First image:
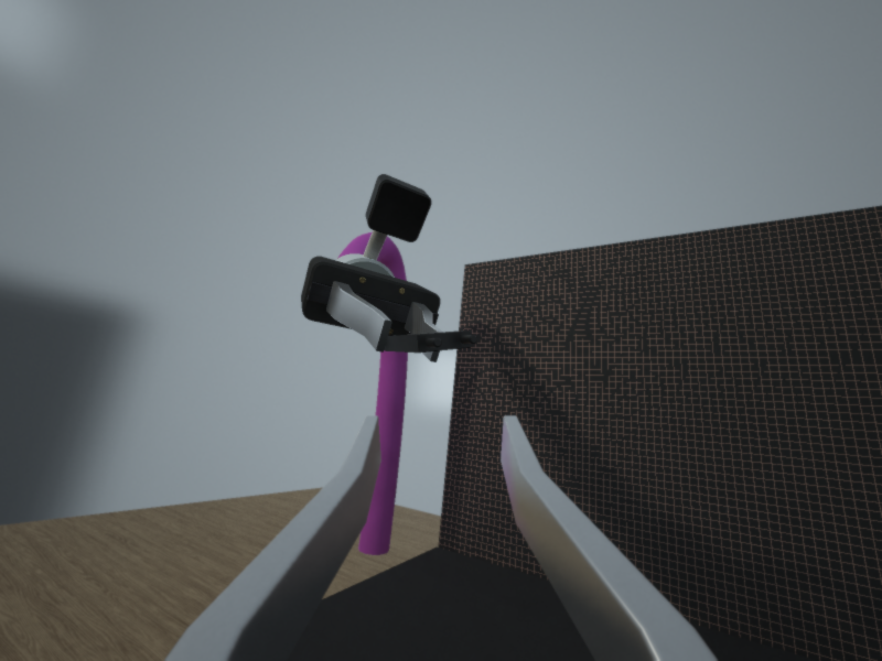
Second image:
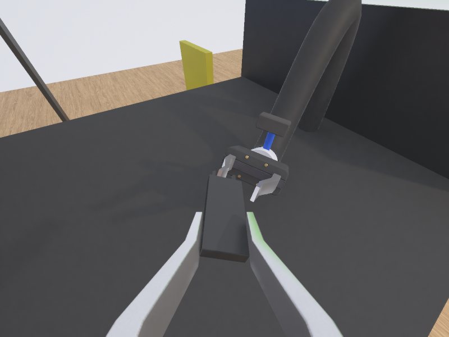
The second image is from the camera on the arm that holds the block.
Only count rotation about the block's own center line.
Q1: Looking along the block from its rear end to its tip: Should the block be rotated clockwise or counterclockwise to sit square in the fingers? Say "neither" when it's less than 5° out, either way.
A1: Counterclockwise
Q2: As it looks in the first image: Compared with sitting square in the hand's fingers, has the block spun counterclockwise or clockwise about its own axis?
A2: Counterclockwise
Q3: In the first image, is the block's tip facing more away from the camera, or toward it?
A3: Toward
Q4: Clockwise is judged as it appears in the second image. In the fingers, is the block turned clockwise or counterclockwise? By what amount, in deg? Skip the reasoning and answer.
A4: Clockwise, 16°
